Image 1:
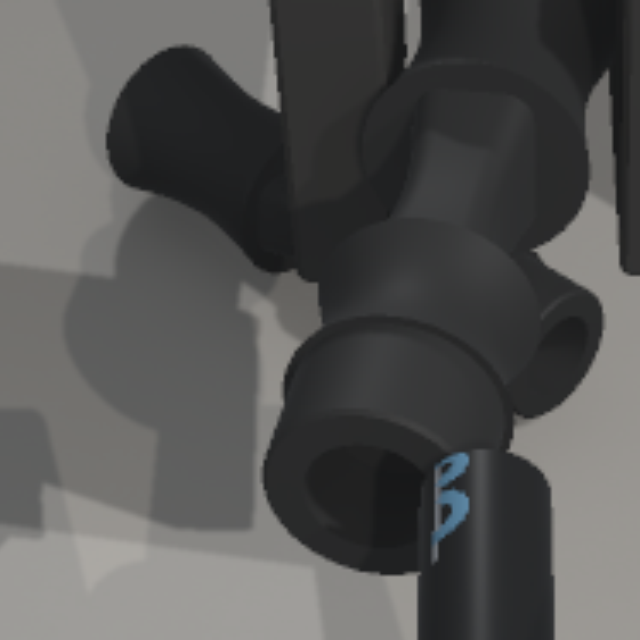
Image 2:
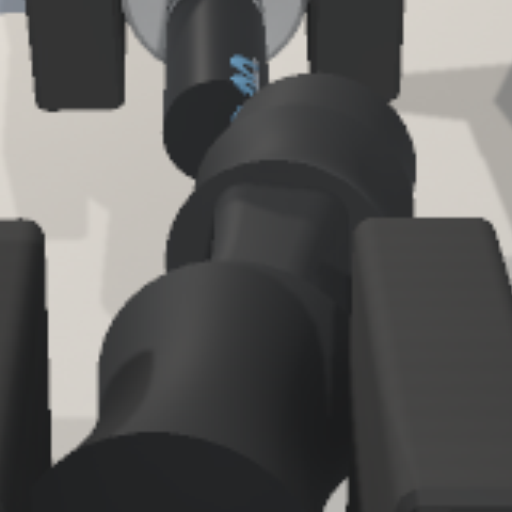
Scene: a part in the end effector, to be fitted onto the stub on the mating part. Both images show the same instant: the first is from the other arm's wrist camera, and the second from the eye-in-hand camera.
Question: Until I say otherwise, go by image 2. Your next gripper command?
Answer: Swing the part's rear end 10° right, pivoting on its leading end. Shift the part 7 mm left and 2 mm toward the camera. Then slide it straight on.
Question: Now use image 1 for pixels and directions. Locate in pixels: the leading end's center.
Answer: (370, 497)
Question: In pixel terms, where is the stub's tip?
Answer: (485, 497)
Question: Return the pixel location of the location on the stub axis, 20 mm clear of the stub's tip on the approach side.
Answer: (485, 282)
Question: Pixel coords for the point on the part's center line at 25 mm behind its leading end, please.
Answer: (450, 243)
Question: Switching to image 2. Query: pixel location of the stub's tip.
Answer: (218, 132)
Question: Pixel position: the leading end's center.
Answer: (319, 163)
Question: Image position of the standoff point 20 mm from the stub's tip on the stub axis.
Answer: (220, 247)
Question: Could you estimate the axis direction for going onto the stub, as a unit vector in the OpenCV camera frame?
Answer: [0.00, -0.40, 0.92]
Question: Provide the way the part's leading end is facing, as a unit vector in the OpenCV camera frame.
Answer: [0.18, -0.40, 0.90]
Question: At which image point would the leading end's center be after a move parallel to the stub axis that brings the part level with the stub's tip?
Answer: (318, 153)
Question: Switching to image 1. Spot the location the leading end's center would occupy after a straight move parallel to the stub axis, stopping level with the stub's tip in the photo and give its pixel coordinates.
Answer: (369, 519)
